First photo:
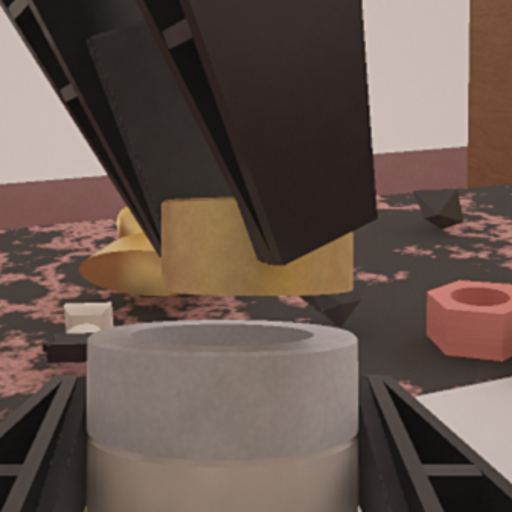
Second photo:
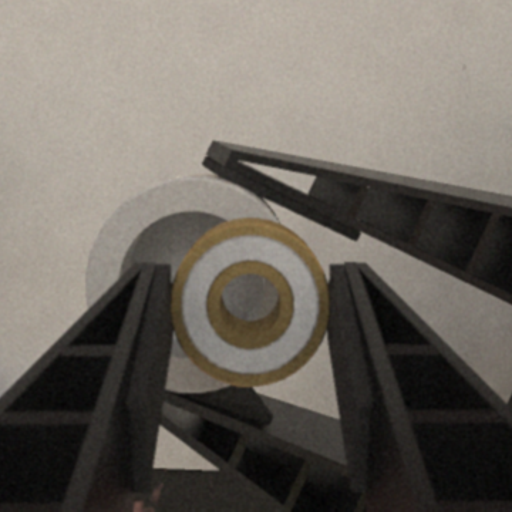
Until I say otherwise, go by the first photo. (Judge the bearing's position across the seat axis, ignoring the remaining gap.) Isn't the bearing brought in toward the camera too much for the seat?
Yes
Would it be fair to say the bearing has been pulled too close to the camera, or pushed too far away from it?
pulled
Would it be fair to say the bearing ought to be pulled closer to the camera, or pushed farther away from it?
pushed
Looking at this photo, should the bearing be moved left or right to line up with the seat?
It should be moved left.
